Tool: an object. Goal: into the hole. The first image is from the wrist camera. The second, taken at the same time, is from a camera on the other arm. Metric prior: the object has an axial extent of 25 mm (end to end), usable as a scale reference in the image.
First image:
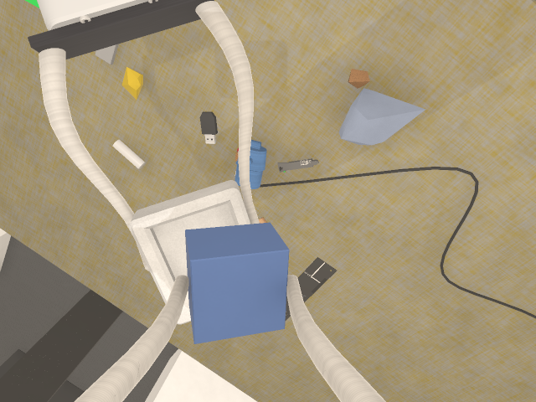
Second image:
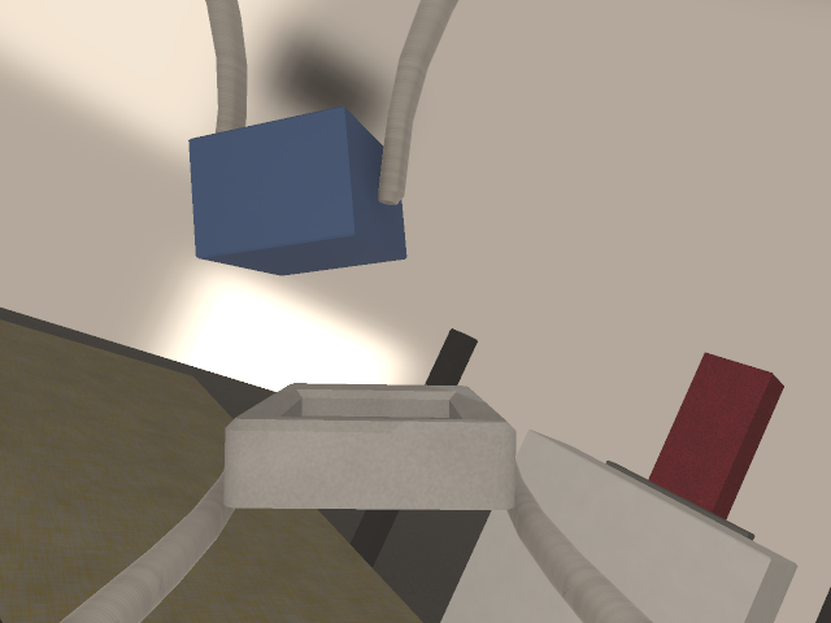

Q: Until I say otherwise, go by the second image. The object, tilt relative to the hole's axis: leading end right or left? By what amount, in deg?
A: right, 6°
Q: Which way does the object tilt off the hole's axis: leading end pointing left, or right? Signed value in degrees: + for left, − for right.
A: -6
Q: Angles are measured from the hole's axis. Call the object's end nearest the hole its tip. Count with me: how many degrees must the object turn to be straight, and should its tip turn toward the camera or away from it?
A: 4 degrees, away from the camera.
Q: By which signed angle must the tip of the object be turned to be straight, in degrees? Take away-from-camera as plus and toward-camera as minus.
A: +4°
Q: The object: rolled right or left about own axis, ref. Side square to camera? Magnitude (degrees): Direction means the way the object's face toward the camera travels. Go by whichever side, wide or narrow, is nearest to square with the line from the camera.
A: left, 25°
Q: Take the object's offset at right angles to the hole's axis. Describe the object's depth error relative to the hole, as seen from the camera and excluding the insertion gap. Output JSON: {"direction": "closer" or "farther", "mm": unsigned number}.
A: {"direction": "closer", "mm": 5}
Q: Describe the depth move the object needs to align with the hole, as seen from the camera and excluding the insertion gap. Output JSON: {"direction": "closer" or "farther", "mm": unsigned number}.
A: {"direction": "farther", "mm": 5}
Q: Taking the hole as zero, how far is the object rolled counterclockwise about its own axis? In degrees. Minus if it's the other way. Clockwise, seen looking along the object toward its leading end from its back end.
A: -18
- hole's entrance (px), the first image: [202, 251]
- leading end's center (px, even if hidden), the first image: [229, 263]
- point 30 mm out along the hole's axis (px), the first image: [201, 284]
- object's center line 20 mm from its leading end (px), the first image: [238, 290]
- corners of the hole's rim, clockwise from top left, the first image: [149, 230], [227, 204], [251, 271], [179, 296]
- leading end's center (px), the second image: [311, 259]
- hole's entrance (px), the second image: [373, 401]
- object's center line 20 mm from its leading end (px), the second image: [304, 170]
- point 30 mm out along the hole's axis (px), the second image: [376, 273]
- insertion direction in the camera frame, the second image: [-0.02, 1.00, -0.02]
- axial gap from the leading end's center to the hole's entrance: 32 mm
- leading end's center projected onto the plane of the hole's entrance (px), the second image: [308, 405]
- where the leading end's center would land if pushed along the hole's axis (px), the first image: [225, 231]
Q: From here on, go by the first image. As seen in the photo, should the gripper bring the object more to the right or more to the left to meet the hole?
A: It should bring it more to the left.
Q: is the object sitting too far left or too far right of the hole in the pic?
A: too far right
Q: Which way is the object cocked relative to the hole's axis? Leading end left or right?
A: left
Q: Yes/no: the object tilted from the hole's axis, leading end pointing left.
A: yes
